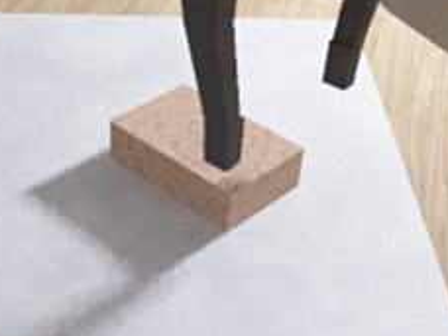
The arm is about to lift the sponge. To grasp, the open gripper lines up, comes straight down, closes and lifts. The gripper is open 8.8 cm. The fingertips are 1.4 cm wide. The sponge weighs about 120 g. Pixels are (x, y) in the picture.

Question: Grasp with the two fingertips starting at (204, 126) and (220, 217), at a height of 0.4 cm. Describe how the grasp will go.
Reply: A finger hits the sponge on the way in.
